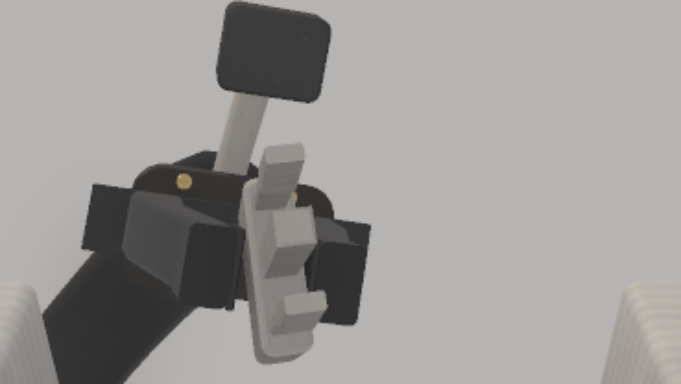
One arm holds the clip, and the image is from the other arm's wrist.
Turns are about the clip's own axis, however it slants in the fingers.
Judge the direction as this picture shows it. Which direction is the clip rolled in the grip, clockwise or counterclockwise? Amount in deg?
Counterclockwise, 14 deg
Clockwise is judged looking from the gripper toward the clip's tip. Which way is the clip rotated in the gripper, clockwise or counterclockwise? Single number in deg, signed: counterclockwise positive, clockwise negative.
-14
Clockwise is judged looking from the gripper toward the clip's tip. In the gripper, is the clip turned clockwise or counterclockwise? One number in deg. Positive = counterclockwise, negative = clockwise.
-14
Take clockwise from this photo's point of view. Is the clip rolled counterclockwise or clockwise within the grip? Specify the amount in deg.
Counterclockwise, 14 deg
